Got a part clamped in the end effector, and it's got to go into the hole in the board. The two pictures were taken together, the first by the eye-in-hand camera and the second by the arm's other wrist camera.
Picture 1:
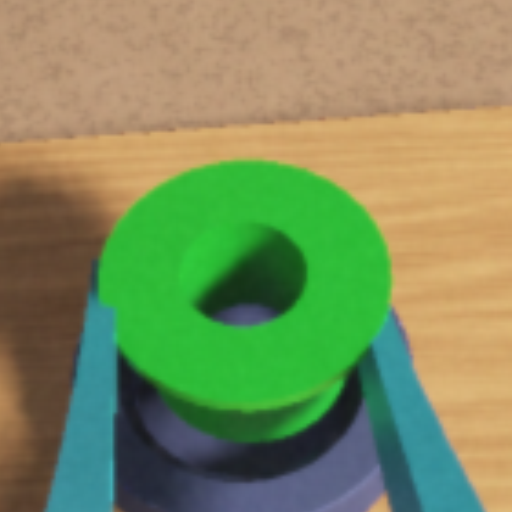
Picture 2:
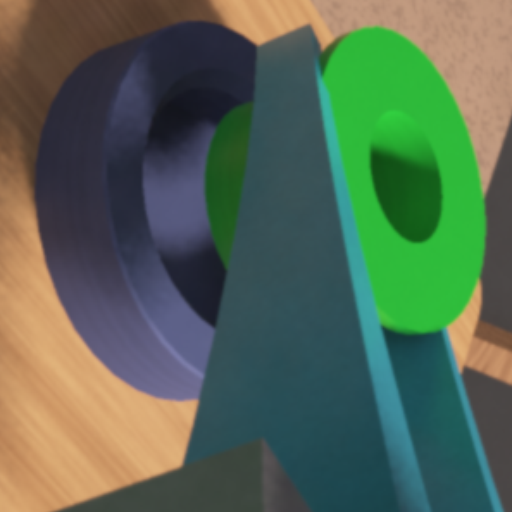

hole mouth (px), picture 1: (240, 367)
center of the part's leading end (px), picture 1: (248, 353)
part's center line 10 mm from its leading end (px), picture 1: (245, 314)
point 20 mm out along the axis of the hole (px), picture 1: (235, 288)
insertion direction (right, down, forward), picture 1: [0.10, 0.57, 0.82]
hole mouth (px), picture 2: (237, 201)
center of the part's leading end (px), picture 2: (273, 206)
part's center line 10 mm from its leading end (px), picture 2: (339, 191)
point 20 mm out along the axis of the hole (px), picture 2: (368, 171)
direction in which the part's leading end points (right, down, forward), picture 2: [-0.78, 0.21, 0.59]
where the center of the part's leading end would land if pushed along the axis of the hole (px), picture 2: (238, 214)
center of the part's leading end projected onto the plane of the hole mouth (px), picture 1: (249, 374)

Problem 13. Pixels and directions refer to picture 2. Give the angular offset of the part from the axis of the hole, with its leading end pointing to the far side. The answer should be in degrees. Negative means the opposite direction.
0

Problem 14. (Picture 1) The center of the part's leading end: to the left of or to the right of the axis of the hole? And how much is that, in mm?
1.2 mm right

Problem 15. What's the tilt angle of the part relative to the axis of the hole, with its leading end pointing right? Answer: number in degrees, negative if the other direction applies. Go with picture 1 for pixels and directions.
0
